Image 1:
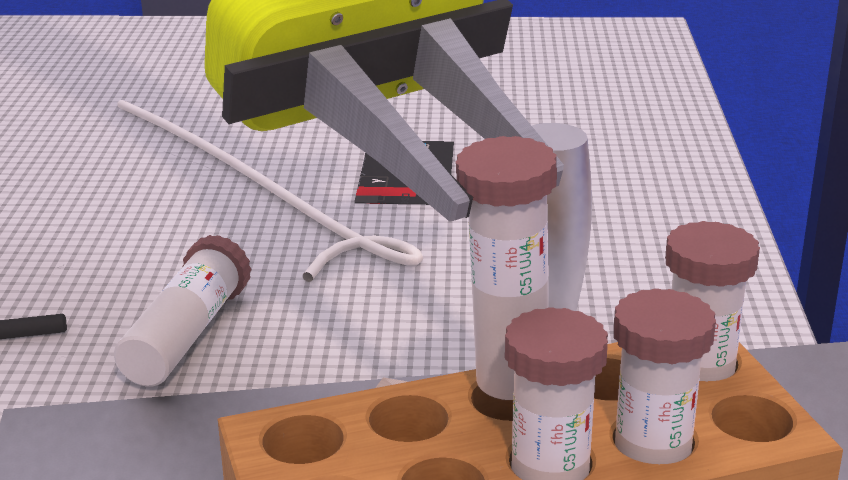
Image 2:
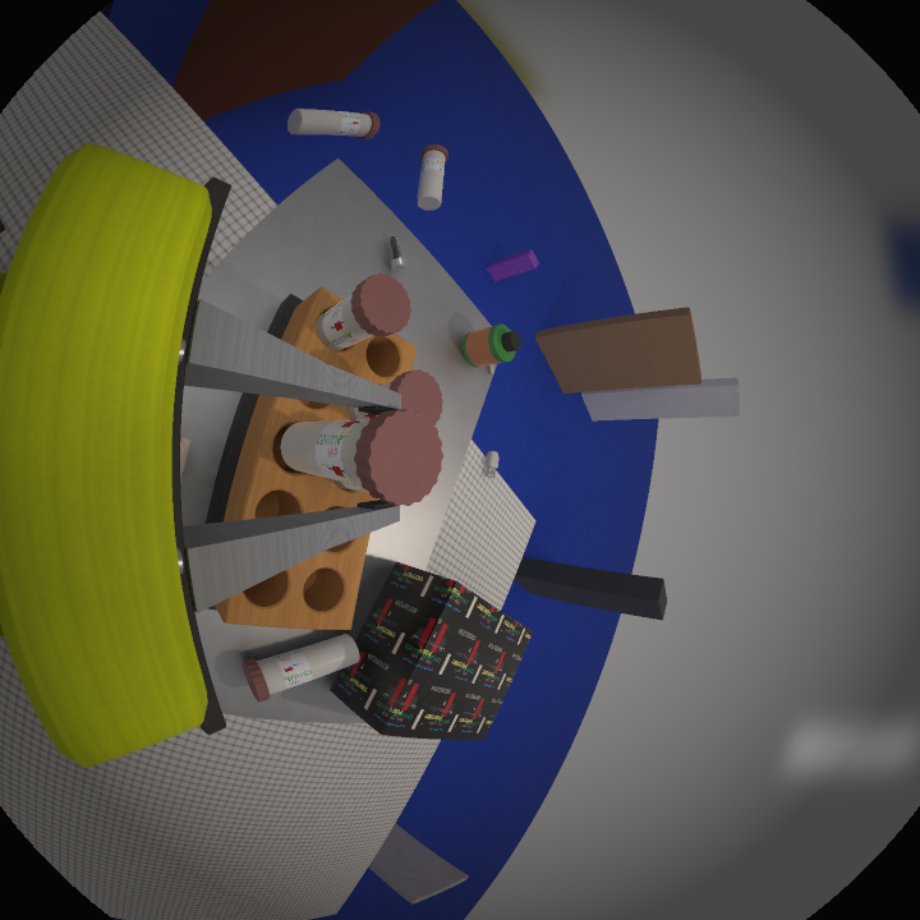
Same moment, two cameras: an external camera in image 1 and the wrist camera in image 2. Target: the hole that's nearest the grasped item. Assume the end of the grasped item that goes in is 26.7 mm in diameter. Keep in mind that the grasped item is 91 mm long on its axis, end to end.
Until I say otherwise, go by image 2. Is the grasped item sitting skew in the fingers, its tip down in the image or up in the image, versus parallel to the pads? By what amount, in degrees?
Up, 4°
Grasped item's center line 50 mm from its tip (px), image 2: [348, 451]

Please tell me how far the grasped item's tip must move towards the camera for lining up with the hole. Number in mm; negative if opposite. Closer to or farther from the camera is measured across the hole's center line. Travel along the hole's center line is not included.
0.5
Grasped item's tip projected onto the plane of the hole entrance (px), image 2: [297, 446]
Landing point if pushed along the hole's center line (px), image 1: [512, 395]
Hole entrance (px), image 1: [510, 395]
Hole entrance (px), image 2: [297, 448]

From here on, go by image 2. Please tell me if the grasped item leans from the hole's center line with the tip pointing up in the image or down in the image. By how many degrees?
Up, 4°
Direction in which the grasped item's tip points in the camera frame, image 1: [0.06, 0.86, 0.51]
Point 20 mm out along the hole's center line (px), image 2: [311, 447]
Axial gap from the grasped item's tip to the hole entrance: 6.9 mm
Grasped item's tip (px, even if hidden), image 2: [302, 446]
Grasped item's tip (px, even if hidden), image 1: [513, 379]
